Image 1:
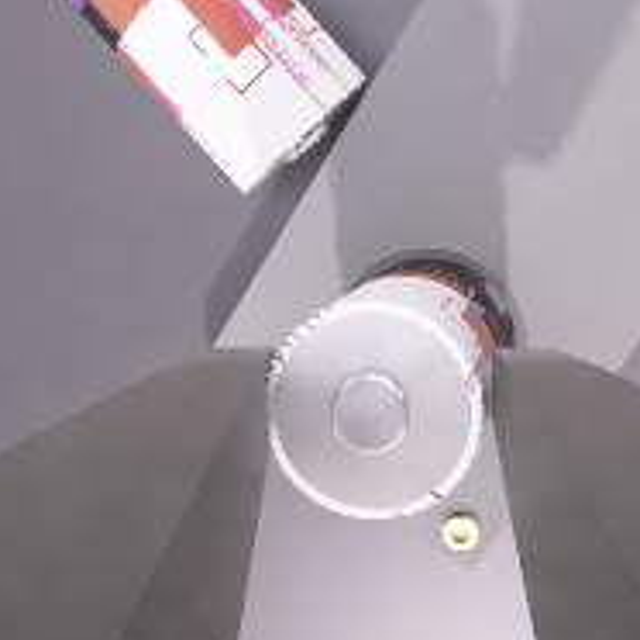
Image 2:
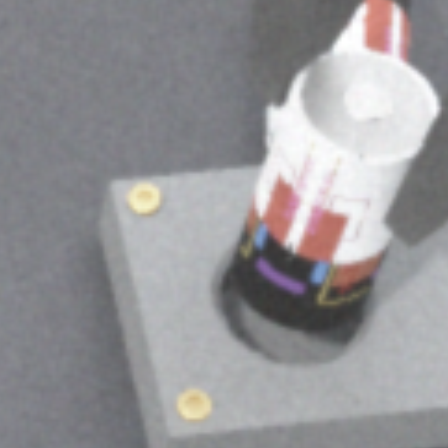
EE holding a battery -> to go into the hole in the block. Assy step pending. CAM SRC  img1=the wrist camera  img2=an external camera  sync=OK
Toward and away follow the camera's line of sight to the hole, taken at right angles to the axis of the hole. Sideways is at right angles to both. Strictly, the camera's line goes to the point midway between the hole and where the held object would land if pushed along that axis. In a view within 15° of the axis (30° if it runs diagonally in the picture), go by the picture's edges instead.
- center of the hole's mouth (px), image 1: (429, 344)
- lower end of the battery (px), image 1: (423, 345)
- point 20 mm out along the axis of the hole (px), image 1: (418, 380)
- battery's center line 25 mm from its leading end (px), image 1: (401, 374)
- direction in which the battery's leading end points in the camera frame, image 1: [0.16, -0.18, 0.97]
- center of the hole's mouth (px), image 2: (293, 295)
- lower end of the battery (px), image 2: (300, 277)
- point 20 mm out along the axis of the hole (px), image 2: (313, 238)
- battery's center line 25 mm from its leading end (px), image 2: (332, 193)
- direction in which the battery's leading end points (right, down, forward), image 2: [-0.09, 0.56, 0.83]
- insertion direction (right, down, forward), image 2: [-0.04, 0.47, 0.88]
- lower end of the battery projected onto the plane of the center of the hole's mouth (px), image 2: (295, 290)
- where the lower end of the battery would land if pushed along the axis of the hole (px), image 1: (425, 338)
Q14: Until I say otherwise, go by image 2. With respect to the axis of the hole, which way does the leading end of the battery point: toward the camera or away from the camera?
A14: toward
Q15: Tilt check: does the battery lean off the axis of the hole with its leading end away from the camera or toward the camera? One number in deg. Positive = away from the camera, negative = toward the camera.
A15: -7
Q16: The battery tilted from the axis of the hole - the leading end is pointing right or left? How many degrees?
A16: 1° left
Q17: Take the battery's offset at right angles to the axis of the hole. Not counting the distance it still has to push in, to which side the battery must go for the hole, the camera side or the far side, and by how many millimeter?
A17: To the camera side, 1 mm.
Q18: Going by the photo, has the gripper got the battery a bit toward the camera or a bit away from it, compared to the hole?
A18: A bit away from the camera, 1 mm.
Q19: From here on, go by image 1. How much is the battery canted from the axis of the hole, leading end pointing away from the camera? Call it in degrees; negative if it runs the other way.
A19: 5
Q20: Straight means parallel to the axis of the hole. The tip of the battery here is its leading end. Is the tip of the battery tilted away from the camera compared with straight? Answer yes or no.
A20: yes
